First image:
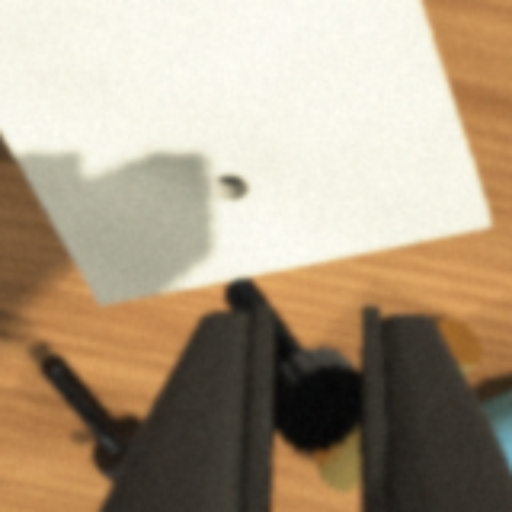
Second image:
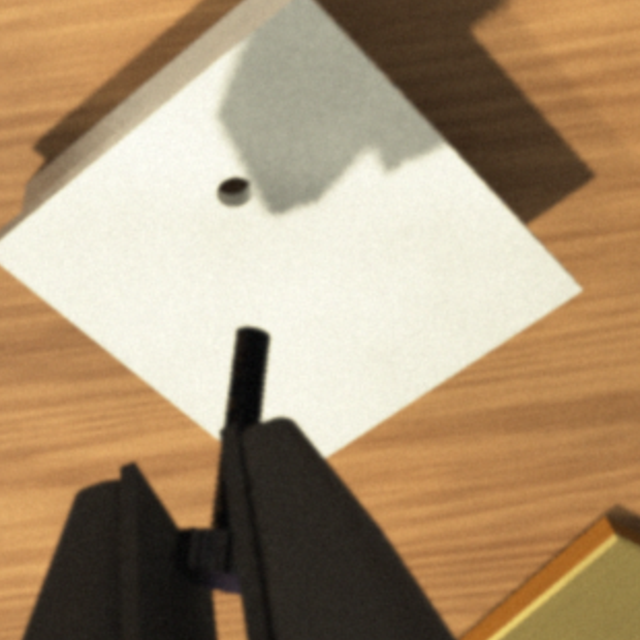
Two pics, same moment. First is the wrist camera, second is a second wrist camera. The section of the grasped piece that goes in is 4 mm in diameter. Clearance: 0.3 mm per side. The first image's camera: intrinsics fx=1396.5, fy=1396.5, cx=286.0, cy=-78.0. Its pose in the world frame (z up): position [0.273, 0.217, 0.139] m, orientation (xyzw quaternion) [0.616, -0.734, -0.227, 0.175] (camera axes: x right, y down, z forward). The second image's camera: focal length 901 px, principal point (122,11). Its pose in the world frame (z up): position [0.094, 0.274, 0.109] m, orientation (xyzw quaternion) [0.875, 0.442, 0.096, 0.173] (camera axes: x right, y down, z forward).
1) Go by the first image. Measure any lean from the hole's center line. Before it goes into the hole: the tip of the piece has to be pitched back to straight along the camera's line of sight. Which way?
Toward the lens
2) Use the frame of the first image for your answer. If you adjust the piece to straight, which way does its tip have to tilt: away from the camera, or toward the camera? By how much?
Toward the camera, 20 degrees
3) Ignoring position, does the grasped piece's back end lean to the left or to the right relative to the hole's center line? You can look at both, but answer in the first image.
right
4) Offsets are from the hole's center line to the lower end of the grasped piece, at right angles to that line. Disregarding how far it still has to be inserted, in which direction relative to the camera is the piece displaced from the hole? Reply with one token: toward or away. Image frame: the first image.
toward
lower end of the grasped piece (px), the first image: (239,291)
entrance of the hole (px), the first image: (230,188)
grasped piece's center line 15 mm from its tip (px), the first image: (290,363)
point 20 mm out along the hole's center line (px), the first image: (220,316)
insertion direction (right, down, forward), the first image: [0.02, -0.55, 0.83]
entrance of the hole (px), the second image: (234,192)
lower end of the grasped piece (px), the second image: (253,332)
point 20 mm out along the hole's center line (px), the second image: (259,301)
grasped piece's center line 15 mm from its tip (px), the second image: (235,483)
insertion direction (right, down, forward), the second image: [-0.01, -0.39, 0.92]
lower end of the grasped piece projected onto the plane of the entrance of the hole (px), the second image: (230,221)
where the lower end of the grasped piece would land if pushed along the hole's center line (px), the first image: (247,165)
